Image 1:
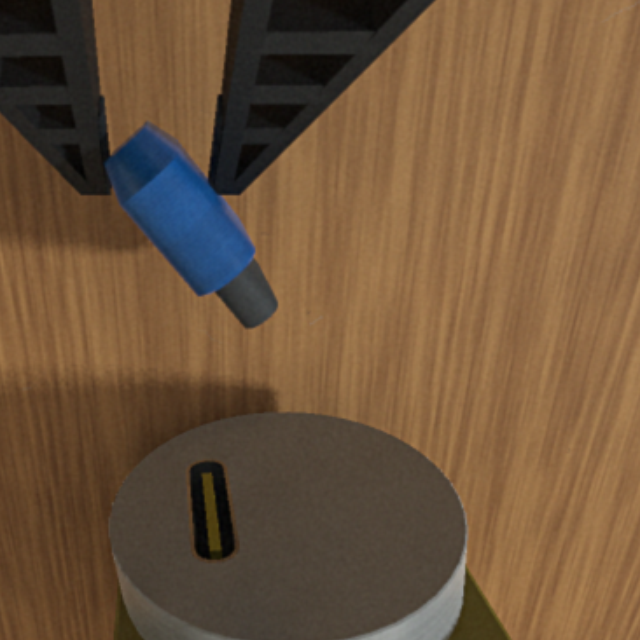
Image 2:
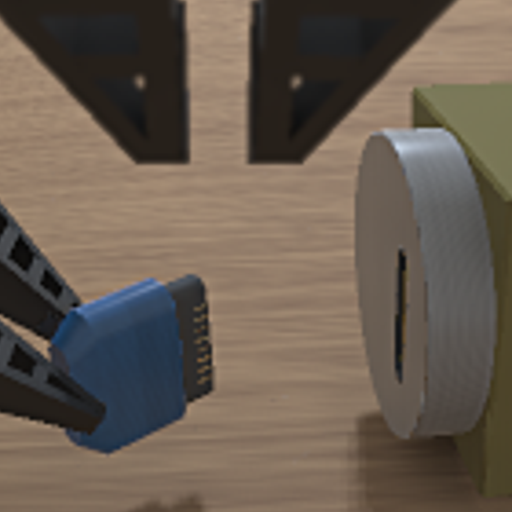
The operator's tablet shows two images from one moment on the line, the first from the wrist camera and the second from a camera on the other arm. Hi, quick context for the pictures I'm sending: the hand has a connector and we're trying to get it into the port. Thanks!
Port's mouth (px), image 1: (210, 505)
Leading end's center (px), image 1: (252, 293)
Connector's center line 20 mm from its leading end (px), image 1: (183, 209)
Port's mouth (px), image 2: (400, 315)
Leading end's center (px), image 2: (201, 334)
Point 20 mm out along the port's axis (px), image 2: (306, 323)
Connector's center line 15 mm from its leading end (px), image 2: (145, 359)
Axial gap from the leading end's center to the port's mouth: 4.08 cm
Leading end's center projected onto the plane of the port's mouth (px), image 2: (385, 317)
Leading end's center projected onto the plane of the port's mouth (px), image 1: (268, 475)

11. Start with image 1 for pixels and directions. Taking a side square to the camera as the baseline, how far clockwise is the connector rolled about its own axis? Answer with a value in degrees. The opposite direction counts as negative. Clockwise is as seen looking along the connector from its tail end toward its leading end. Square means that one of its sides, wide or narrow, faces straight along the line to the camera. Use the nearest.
5.6

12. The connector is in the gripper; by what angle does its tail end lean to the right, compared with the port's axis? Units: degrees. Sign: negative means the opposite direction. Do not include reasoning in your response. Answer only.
-31.6

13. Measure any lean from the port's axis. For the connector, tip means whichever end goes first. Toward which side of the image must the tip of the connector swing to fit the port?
Left

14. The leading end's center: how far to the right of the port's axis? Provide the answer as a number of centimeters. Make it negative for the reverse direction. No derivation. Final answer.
1.25

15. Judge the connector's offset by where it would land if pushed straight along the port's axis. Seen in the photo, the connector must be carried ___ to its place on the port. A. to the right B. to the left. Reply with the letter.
B

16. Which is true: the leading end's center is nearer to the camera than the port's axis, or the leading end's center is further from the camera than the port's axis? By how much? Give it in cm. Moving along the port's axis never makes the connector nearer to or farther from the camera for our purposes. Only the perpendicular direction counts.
Further, 0.82 cm

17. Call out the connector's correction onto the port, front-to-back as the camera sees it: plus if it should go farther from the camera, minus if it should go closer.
-8.2 mm
